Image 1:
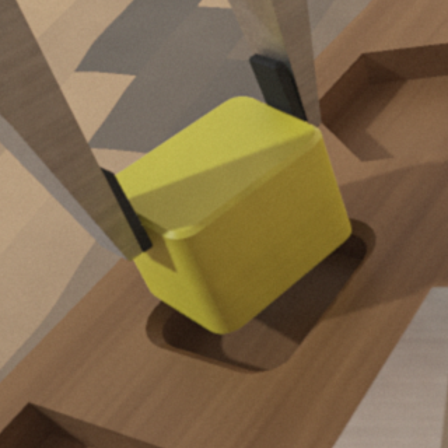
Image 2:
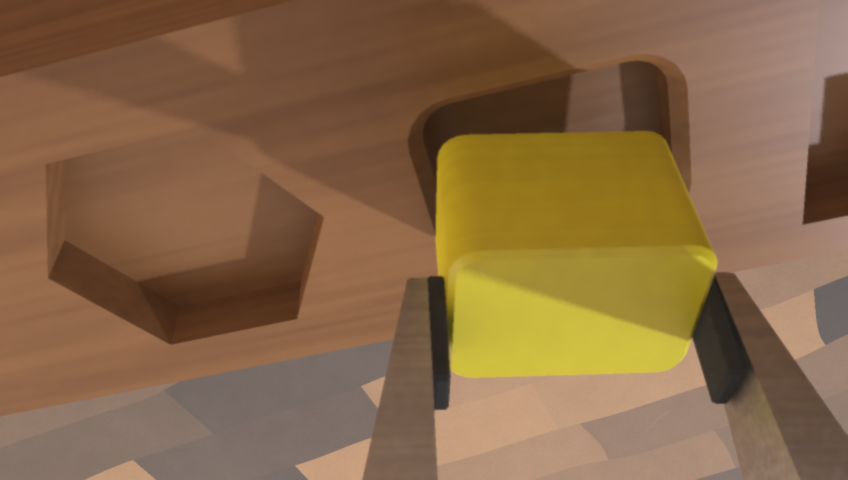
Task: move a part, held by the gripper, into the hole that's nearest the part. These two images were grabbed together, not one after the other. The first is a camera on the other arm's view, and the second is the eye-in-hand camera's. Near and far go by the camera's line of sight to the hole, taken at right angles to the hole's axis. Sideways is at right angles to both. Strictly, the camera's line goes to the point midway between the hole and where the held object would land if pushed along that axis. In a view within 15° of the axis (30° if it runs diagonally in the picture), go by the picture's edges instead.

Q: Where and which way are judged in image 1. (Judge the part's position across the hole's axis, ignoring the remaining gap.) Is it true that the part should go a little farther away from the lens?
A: No

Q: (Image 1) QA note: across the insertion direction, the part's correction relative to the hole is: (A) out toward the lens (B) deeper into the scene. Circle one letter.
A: A

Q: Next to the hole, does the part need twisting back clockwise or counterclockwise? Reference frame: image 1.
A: counterclockwise

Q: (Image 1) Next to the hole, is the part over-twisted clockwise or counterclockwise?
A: clockwise

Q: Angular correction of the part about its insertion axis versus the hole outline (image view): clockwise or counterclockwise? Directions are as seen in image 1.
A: counterclockwise
